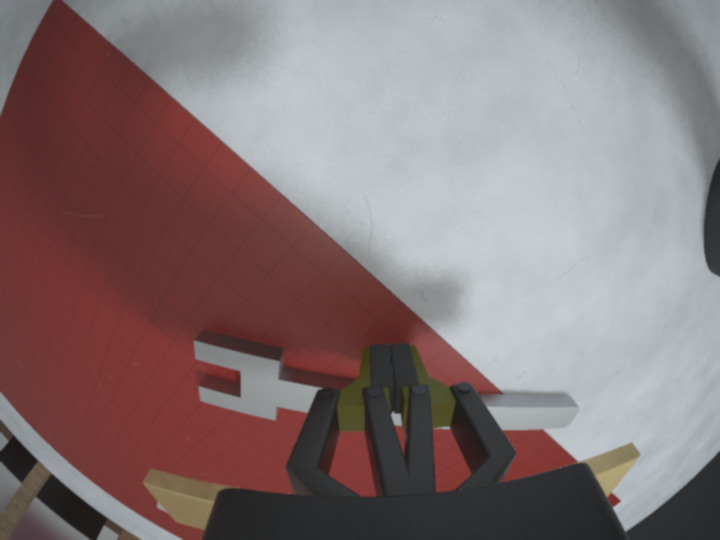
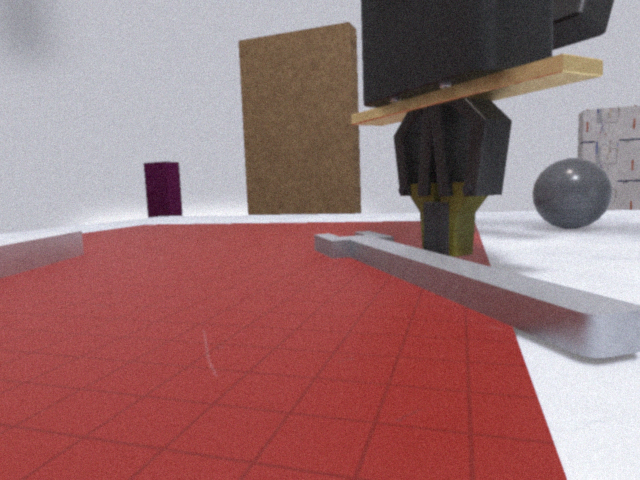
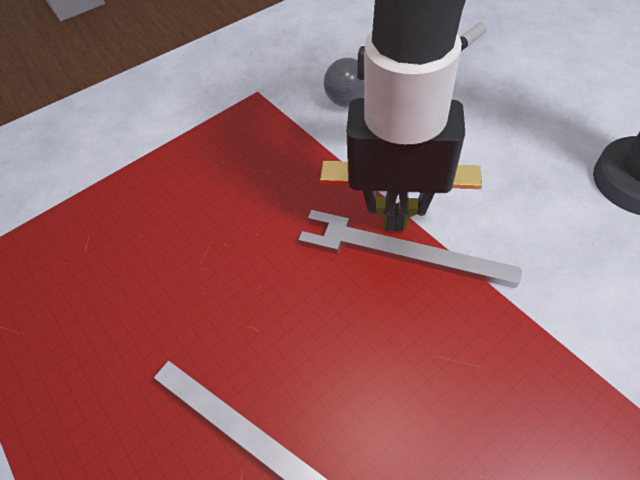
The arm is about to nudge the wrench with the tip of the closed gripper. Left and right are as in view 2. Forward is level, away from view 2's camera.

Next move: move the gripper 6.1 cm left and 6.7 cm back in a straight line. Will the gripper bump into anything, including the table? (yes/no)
yes
